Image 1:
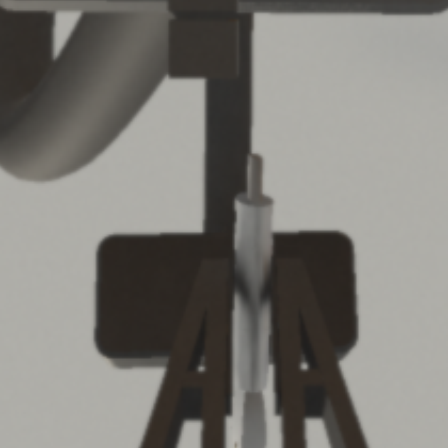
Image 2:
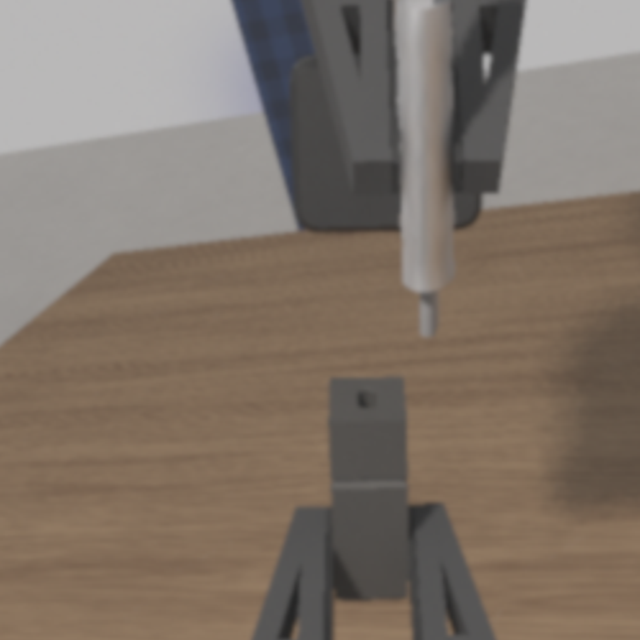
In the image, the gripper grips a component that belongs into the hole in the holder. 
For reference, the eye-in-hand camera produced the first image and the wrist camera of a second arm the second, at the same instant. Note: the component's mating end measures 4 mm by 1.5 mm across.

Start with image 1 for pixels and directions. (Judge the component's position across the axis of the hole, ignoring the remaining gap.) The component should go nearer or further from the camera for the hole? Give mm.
Nearer, 7 mm.
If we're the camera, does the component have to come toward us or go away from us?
toward us
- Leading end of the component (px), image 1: x=255, y=156
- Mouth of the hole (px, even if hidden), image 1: x=205, y=75
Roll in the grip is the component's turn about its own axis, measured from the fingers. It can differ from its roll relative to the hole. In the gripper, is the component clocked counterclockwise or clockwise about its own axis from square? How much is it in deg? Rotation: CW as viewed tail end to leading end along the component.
Hard to tell from this view: probably between 26 deg clockwise and 8 deg counterclockwise. A closer look or another angle would help.
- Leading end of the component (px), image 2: x=429, y=328
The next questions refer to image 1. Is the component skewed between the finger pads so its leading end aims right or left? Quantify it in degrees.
Right, 2 deg
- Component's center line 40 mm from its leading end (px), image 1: x=248, y=431
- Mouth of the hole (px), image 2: x=367, y=398
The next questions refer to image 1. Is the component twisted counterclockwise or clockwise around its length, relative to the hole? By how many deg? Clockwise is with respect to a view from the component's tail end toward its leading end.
Can't tell exactly from this view: somewhere between 36 deg clockwise and 2 deg clockwise. A closer look or another angle would help.
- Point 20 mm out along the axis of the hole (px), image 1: x=205, y=230
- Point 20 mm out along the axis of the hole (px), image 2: x=363, y=224
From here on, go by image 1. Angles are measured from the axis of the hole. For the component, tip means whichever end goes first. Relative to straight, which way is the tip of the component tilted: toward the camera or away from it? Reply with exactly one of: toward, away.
toward
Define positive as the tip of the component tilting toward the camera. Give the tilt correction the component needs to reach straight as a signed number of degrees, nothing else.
-3
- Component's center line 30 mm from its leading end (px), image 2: x=424, y=26
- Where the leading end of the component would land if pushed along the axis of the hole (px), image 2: x=429, y=428
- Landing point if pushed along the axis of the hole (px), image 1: x=256, y=71
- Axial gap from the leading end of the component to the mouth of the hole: 11 mm
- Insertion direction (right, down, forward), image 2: [0.01, 0.89, 0.45]
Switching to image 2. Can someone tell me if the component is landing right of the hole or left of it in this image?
It's landing right of it.
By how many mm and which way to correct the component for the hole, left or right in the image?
7 mm left
